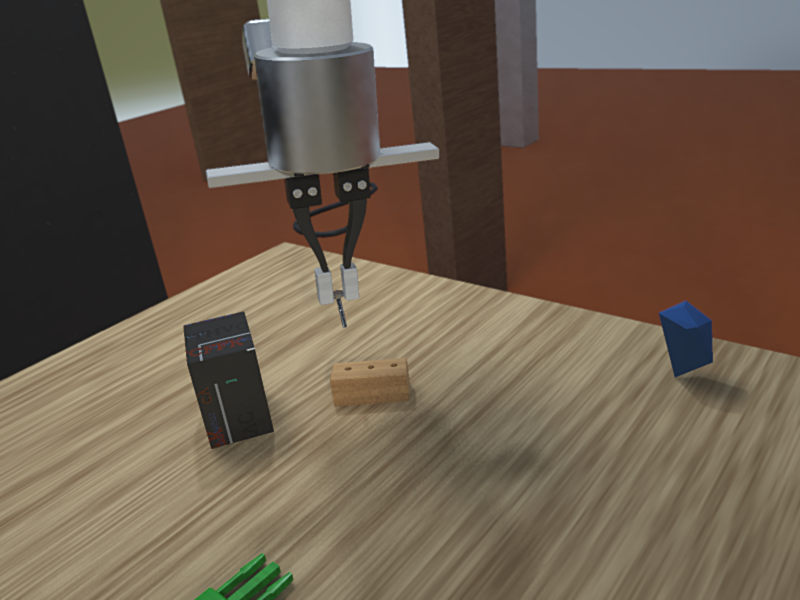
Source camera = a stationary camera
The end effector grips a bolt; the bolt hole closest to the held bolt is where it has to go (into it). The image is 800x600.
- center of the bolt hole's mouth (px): x=348, y=368
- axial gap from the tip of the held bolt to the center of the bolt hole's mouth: 29 mm

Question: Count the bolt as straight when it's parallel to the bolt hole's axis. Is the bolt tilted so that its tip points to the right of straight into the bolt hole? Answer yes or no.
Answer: yes

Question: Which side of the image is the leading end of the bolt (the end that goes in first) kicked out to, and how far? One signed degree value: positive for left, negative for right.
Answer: -3°
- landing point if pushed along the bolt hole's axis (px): x=351, y=367
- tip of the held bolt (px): x=344, y=326
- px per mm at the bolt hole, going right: 1.6
